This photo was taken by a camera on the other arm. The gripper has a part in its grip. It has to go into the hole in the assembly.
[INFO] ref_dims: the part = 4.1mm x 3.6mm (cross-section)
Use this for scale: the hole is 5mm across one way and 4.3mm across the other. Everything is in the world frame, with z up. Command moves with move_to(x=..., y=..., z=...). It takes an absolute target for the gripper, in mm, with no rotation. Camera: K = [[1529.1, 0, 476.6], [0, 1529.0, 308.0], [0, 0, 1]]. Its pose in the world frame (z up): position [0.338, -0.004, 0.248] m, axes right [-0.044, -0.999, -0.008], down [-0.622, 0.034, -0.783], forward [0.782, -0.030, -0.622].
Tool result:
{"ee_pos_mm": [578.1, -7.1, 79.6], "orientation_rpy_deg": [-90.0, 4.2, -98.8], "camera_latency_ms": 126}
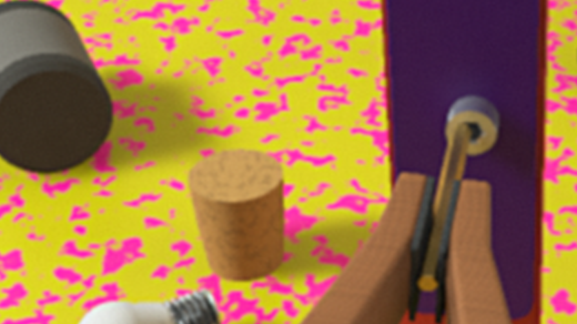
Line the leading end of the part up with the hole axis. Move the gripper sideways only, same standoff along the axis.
move_to(x=577.8, y=-9.0, z=79.0)
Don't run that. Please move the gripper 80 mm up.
move_to(x=578.1, y=-7.1, z=159.6)
